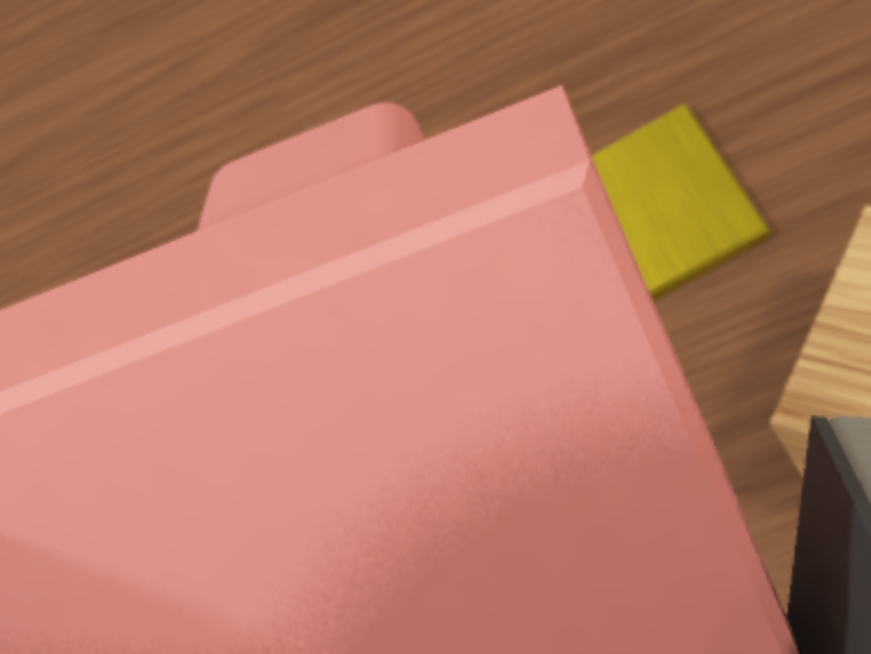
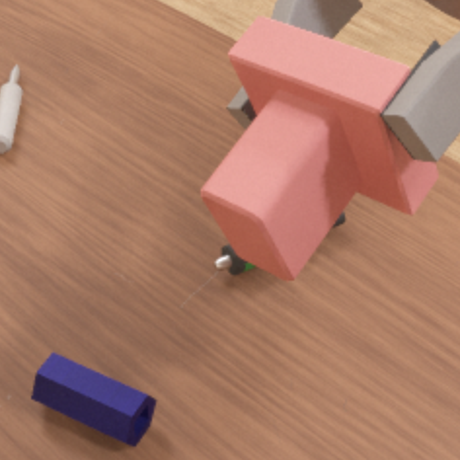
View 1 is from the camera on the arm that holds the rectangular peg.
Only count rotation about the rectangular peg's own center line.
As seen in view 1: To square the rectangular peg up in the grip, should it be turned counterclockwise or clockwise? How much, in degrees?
Clockwise, 26 degrees
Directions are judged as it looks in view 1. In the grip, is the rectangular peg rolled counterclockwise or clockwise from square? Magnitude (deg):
Counterclockwise, 26 degrees
